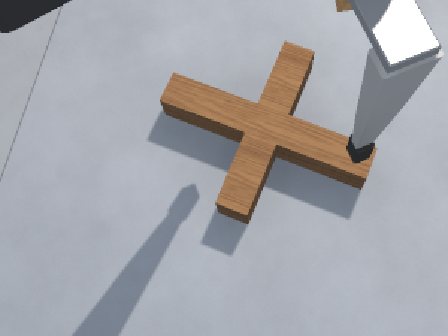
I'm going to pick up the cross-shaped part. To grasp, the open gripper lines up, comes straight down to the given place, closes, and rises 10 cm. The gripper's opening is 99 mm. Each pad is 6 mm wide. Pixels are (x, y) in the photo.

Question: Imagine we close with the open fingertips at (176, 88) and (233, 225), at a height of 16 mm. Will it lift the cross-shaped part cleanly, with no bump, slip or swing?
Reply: No.
